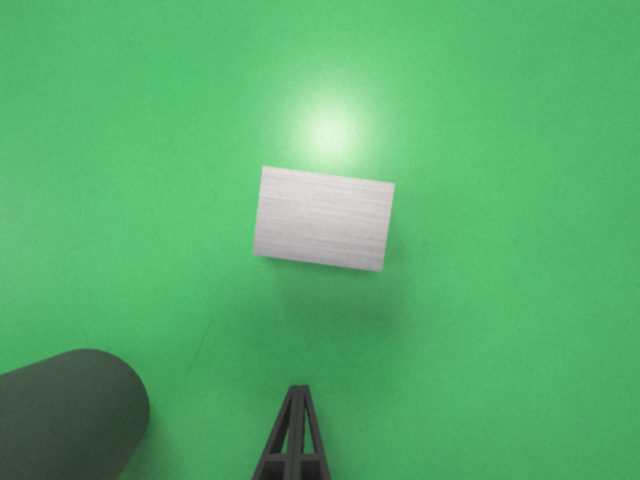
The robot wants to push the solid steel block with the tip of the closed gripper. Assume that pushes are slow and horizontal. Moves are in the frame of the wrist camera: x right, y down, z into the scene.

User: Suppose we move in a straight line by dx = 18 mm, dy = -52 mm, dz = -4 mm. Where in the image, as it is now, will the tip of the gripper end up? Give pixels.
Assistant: [351, 243]

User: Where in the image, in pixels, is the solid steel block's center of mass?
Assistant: [322, 218]

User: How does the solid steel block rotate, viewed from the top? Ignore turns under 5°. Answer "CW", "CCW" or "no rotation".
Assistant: CCW

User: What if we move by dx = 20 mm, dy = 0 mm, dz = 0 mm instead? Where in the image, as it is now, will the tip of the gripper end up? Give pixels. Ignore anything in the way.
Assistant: [356, 392]

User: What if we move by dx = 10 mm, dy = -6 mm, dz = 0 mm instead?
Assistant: [328, 374]

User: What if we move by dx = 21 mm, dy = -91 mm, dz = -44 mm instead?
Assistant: [384, 70]
